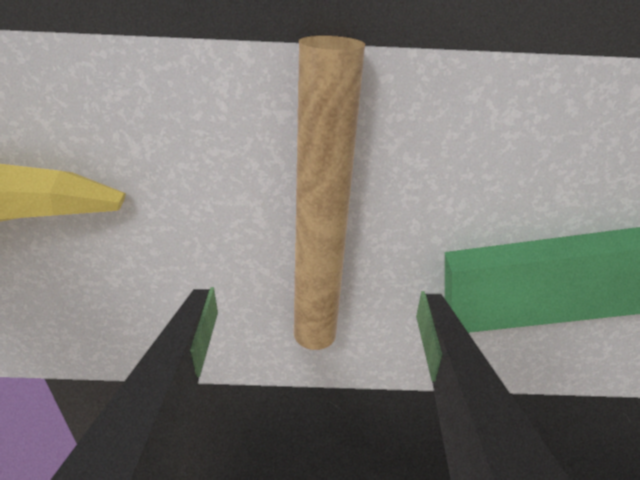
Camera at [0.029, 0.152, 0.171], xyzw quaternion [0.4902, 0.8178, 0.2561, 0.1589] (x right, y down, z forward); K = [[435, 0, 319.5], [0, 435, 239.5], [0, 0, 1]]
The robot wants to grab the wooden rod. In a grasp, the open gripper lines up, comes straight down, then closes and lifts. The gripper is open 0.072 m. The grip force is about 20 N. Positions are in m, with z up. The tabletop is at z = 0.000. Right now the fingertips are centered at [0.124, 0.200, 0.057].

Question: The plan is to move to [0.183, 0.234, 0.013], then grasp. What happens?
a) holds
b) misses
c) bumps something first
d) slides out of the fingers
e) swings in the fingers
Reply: a

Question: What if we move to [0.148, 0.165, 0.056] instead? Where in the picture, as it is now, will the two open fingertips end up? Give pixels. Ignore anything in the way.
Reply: [102, 306] and [300, 309]

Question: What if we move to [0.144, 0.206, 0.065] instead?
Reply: [209, 354] and [405, 358]

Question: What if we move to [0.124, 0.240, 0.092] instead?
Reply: [314, 421] and [542, 425]

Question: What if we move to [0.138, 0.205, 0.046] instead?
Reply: [220, 307] and [401, 310]

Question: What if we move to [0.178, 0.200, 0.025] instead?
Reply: [191, 327] and [341, 330]

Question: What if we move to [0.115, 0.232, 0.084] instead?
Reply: [306, 376] and [536, 380]
